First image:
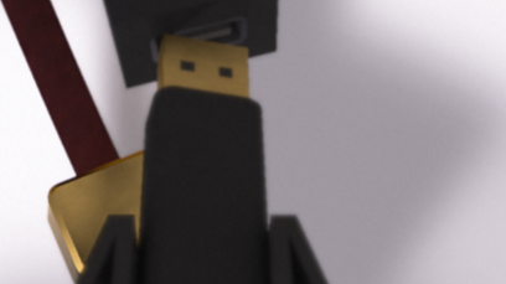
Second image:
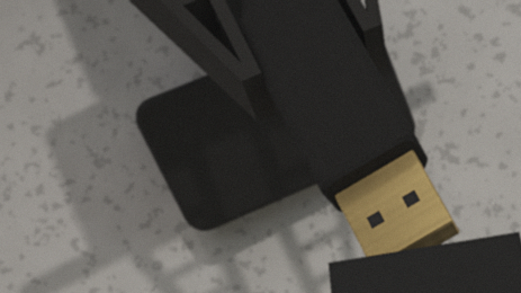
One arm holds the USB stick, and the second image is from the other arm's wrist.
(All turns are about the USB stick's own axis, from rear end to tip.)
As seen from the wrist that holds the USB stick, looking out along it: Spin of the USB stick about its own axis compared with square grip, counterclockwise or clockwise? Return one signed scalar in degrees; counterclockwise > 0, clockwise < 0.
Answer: -13
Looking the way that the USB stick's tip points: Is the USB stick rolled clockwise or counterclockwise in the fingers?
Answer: Clockwise
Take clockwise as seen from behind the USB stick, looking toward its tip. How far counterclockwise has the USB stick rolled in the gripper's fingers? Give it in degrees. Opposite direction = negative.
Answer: -13
